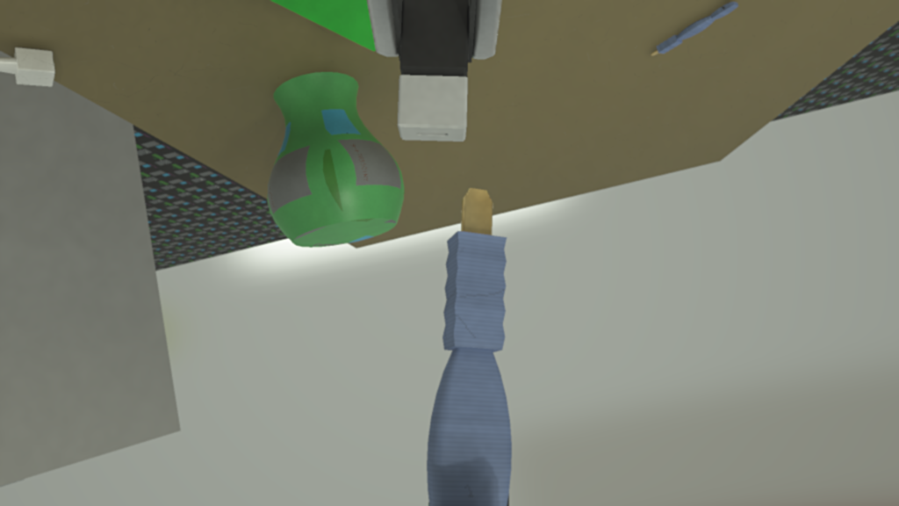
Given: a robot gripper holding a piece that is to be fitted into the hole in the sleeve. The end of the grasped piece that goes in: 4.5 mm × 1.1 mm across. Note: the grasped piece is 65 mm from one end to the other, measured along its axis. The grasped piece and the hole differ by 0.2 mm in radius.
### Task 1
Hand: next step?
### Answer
Swing the piece's tail end 9° away from the camera, pivoting on its tip. Turn it 17° counterclockwise, as seen from its tail end. Shift the piece 7.1 mm left and 11.0 mm away from the camera. Then guide it straight in.
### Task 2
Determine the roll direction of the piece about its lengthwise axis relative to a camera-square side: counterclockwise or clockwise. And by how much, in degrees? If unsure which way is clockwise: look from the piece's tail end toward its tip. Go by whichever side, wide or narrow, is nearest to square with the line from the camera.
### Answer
Clockwise, 19°
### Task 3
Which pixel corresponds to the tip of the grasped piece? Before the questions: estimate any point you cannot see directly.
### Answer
(477, 189)
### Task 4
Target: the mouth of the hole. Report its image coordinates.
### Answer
(432, 134)
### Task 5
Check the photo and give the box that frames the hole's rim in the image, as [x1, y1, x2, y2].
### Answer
[417, 132, 447, 136]
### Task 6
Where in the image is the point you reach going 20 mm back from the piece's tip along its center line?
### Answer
(473, 330)
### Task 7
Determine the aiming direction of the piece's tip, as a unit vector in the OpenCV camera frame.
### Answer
[0.04, -0.96, 0.27]
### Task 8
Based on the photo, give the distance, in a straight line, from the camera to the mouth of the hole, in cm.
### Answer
10.1 cm
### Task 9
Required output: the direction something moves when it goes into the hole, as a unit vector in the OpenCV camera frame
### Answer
[0.03, -0.99, 0.12]
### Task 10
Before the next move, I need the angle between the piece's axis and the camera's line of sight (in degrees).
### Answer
68°
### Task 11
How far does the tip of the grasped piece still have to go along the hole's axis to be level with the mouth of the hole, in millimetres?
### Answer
11.4 mm
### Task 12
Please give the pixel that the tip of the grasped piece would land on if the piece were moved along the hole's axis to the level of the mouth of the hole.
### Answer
(479, 112)
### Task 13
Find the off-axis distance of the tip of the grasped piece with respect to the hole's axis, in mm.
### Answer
13.1 mm
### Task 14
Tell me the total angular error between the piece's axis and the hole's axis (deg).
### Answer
9°
